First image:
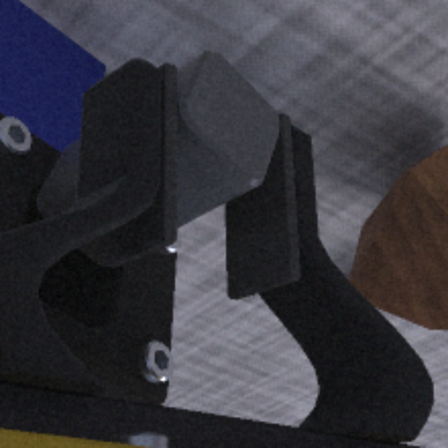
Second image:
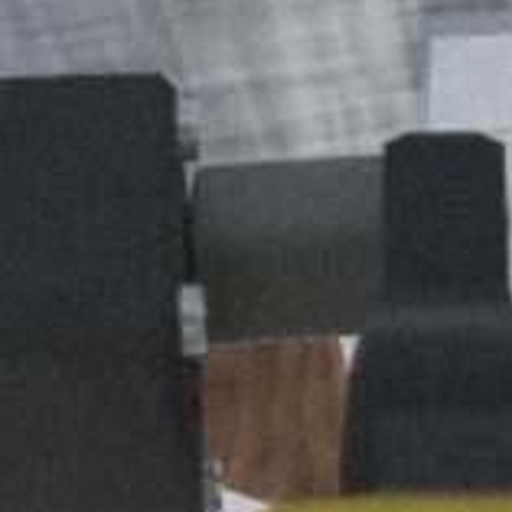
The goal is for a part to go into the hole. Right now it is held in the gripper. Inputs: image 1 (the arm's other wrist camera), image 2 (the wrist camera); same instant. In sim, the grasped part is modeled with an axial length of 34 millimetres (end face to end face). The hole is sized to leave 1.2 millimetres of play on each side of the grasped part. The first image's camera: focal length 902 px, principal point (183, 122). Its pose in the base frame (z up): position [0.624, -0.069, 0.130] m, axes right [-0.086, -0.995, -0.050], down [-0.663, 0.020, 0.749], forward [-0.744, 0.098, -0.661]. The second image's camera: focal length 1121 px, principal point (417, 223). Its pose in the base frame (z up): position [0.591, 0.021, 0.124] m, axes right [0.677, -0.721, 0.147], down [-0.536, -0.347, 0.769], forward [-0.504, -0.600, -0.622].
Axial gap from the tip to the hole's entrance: 0.0011 m
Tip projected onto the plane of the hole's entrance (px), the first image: (82, 208)

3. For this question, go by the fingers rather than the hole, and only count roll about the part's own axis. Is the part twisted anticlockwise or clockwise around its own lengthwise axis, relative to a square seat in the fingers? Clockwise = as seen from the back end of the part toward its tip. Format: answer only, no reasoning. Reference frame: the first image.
Clockwise

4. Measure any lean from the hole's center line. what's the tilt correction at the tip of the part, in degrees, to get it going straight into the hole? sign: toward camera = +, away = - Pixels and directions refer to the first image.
+5°

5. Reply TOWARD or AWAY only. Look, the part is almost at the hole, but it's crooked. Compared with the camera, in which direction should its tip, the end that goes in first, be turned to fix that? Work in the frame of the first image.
TOWARD
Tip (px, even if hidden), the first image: (86, 205)
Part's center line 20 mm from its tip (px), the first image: (167, 156)
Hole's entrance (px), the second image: (191, 323)
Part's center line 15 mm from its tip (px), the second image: (331, 246)
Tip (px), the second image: (199, 255)

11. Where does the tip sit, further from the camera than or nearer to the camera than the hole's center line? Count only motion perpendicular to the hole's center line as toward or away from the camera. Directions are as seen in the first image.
Further

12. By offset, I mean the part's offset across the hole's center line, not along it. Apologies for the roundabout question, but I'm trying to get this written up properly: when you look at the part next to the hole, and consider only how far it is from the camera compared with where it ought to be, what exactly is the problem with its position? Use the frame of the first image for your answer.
It's too far from the camera
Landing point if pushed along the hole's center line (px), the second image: (190, 256)
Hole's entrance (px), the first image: (73, 256)
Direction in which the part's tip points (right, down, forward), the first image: [-0.67, 0.43, 0.61]
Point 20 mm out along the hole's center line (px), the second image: (374, 310)

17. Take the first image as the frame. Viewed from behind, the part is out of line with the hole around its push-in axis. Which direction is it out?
Clockwise
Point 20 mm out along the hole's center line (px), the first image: (166, 208)
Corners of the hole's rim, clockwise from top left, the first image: (36, 179), (123, 232), (111, 335), (15, 283)

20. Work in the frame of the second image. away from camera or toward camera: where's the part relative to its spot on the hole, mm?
away from camera, 5.8 mm

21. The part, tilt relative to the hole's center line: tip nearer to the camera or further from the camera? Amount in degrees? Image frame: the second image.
Further, 6°

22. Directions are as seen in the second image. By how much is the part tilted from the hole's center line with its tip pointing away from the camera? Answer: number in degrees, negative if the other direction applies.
6
